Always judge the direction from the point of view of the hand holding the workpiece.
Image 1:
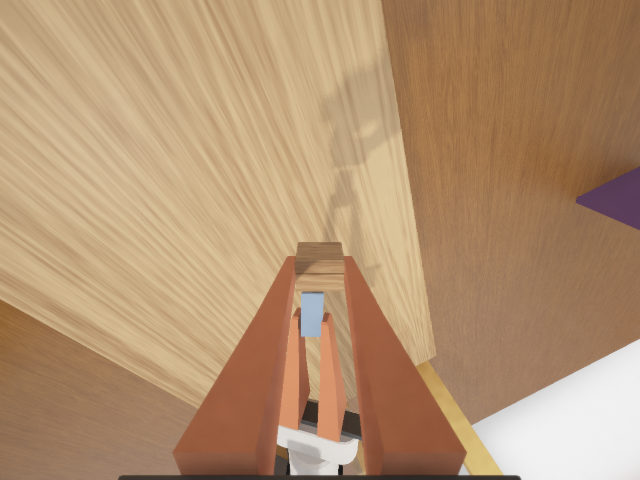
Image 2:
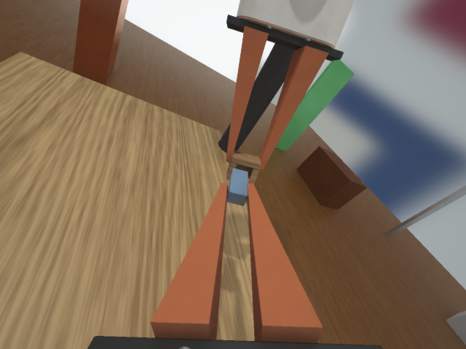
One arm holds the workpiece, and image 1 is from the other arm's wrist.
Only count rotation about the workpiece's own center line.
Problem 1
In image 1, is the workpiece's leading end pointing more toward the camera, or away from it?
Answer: toward

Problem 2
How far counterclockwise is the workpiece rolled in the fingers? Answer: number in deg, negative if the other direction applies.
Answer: -15

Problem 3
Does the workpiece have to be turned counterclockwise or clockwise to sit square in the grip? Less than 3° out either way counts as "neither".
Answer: counterclockwise
